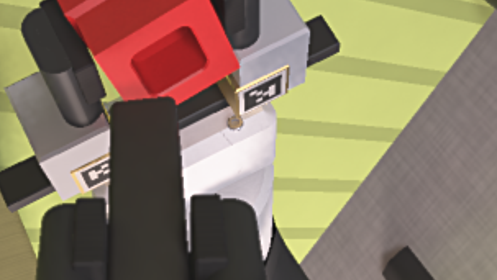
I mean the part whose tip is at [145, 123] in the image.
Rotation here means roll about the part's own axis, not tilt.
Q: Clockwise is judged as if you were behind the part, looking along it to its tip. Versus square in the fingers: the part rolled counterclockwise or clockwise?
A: counterclockwise
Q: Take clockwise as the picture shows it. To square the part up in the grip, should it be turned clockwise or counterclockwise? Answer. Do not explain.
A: clockwise
